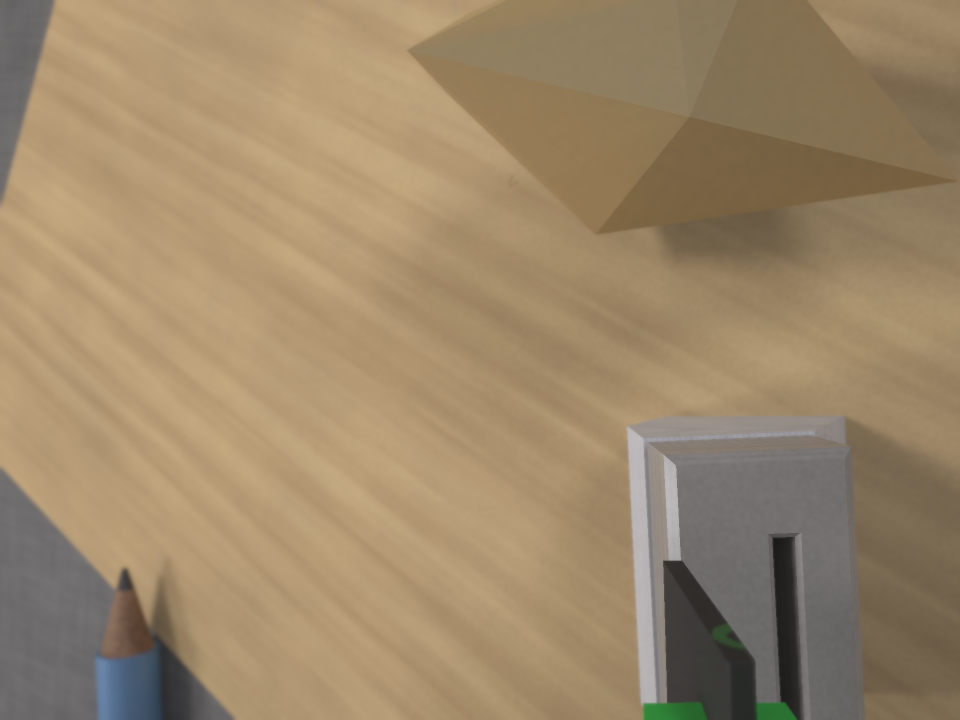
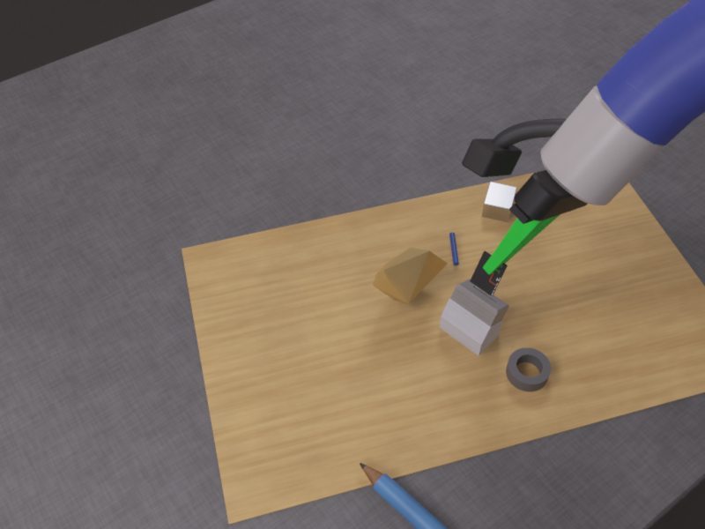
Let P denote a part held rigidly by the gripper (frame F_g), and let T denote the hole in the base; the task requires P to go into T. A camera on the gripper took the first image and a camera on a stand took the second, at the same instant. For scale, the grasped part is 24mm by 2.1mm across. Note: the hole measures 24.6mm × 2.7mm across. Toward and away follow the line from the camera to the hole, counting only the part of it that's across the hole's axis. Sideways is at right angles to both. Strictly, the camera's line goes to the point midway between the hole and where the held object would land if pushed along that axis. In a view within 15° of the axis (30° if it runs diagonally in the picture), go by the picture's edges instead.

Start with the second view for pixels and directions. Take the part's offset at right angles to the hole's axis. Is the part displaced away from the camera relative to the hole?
No
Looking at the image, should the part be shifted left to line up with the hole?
No
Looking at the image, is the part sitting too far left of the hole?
Yes
